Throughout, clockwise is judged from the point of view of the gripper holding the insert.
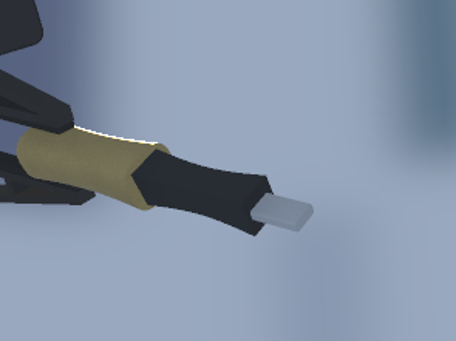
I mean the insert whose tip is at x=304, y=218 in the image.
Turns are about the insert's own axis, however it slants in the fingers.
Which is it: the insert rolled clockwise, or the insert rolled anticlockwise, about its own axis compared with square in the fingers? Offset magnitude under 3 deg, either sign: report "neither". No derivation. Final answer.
Clockwise
